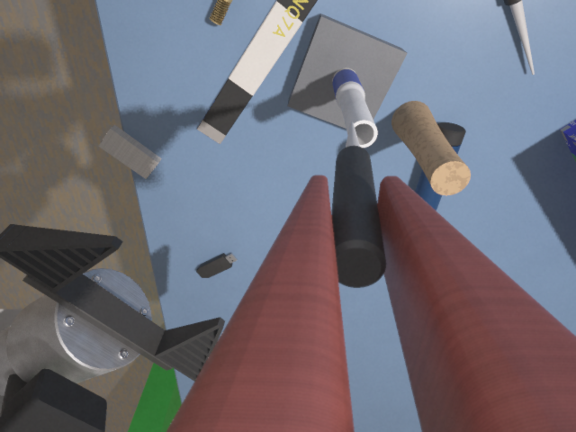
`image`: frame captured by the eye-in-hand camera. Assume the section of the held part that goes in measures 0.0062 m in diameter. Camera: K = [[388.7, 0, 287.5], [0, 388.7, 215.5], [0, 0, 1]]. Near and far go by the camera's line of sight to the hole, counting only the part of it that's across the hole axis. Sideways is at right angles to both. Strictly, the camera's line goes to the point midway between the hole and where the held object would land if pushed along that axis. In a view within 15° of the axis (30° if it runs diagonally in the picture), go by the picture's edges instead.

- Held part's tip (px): (351, 123)
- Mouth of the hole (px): (362, 134)
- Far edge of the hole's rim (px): (365, 144)
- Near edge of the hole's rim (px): (359, 124)
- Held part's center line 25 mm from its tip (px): (352, 141)
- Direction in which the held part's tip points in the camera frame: [0.14, -0.46, 0.88]
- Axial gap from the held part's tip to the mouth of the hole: 2.2 mm
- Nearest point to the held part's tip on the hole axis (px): (363, 136)
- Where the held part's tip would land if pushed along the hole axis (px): (351, 121)
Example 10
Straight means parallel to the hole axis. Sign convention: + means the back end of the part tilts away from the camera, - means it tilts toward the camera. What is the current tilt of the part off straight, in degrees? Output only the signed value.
-7
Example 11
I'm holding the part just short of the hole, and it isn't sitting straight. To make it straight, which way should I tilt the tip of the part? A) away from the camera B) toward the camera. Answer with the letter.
B
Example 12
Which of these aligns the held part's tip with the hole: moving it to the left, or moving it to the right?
Right
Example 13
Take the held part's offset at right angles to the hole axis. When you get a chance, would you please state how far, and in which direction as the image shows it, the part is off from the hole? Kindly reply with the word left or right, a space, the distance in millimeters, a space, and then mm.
left 2.9 mm
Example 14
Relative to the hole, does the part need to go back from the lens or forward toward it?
Back from the lens, 7.0 mm.
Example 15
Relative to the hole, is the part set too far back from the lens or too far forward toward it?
Too far forward toward the lens, 7.0 mm.
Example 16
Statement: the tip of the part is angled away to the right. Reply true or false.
true
